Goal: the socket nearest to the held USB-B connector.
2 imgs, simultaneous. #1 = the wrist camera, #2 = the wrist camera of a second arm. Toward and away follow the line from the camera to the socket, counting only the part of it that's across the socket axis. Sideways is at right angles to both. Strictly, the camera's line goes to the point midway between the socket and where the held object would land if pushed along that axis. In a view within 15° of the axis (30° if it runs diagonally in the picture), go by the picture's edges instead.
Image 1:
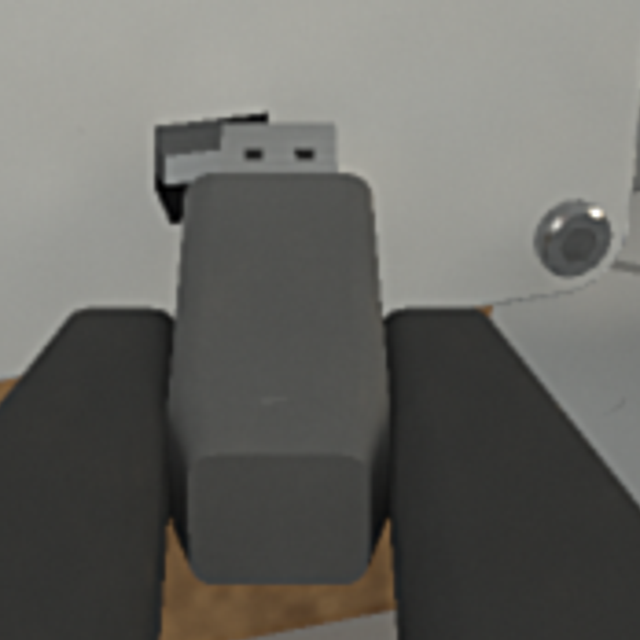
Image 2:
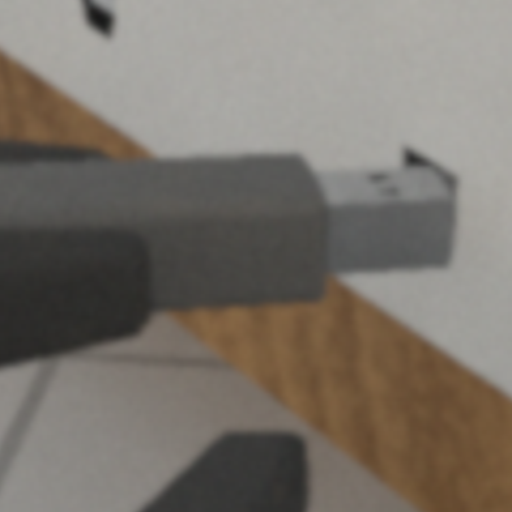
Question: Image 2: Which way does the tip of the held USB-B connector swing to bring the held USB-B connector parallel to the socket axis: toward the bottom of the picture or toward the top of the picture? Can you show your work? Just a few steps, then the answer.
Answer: Tip at [444, 219]
20 mm back along its center line: [224, 231]
If it were straight, that would be at [253, 266]
The difference has a component of 41.9 px toward the top of the picture
At about 11.6 px/mm, that's 41.9 / 11.6 = 3.6 mm
Its back end leans asin(3.6 / 20) = 10° that way, so its tip points toward the bottom of the picture
Answer: Up
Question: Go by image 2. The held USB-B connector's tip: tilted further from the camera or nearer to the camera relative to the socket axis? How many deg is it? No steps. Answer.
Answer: 18° nearer
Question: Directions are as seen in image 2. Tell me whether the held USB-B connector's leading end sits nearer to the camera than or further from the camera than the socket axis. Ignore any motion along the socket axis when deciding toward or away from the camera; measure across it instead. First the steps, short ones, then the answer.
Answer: Image 2: tip at [444, 219], socket at [429, 199]
Image 1: tip at [278, 168], socket at [210, 169]
Let g be the gap along the axis, d the offset away from image 2's camera, and s the offset downward in image 2
s ≈ 2.1 mm
In image 2 it looks -0.9 mm out along the axis: 0.84 g + 0.54 d = -0.9
In image 1 it looks 3.8 mm across the axis (right is positive): -0.99 d - 0.14 s = 3.8
Solving: g = 1.6 mm, d = -4.1 mm
Answer: Nearer
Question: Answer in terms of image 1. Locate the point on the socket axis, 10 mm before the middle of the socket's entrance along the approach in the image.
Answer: [259, 228]
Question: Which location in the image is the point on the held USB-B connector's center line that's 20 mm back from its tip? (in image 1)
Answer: [278, 294]
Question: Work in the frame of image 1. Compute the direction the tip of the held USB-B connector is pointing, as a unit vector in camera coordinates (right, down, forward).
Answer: [0.00, -0.44, 0.90]
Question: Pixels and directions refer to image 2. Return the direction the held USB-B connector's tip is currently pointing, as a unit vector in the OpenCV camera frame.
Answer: [0.94, -0.08, 0.33]
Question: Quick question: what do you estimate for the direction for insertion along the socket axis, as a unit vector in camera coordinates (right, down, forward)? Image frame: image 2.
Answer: [0.76, -0.25, 0.59]
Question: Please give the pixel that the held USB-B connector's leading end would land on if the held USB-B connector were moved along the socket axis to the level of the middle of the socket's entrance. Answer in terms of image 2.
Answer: [458, 215]
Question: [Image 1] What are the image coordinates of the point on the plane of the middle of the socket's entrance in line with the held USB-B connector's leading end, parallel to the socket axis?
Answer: [271, 160]
